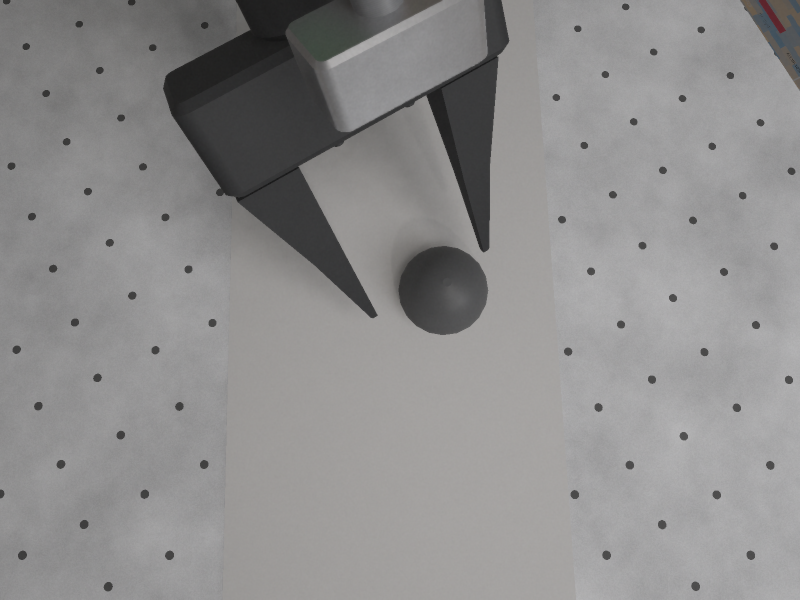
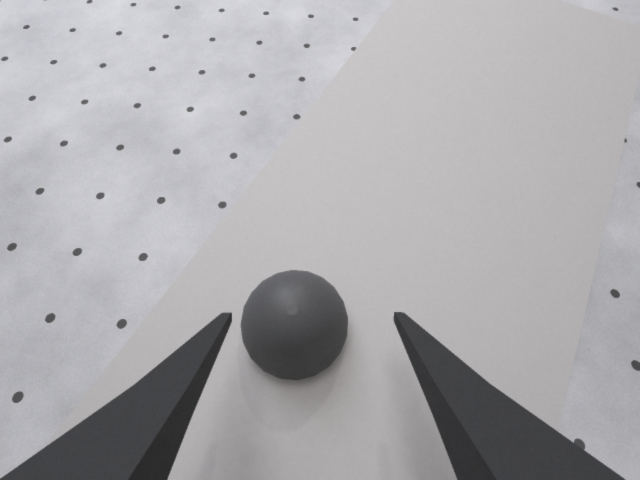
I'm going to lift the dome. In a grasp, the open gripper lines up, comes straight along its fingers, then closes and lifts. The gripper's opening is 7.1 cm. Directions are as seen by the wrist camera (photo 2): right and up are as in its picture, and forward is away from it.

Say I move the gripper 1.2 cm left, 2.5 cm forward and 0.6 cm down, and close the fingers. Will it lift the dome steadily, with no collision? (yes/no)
yes

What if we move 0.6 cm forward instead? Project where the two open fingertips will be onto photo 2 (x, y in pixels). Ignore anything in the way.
[235, 313] and [391, 313]

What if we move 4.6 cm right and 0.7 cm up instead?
[337, 300] and [498, 299]

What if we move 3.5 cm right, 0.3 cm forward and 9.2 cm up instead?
[313, 109] and [471, 110]

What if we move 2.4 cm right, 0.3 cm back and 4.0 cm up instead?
[285, 225] and [449, 225]

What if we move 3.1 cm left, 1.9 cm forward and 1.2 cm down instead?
[178, 333] and [322, 332]

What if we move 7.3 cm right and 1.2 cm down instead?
[399, 343] and [559, 343]
